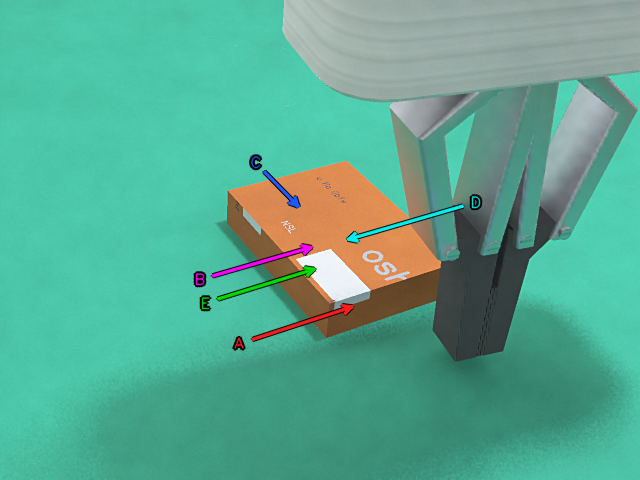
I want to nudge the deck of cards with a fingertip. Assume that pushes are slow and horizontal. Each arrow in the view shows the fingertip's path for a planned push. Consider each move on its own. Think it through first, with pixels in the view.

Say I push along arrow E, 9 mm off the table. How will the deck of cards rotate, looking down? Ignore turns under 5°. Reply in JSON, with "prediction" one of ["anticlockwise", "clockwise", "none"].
Center of mass: [337, 241]
Path: [218, 298] to [313, 269]
Looking along the push, its line passes 12 mm right of the center of mass.
Pushing on the right turns it counterclockwise.
Answer: {"prediction": "anticlockwise"}

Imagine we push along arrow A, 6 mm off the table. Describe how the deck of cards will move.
Center of mass: [337, 241]
Path: [253, 339] to [351, 306]
Looking along the push, its line passes 36 mm right of the center of mass.
Pushing on the right turns it counterclockwise.
Answer: It slides, and turns counterclockwise by about 20° (seen from above).
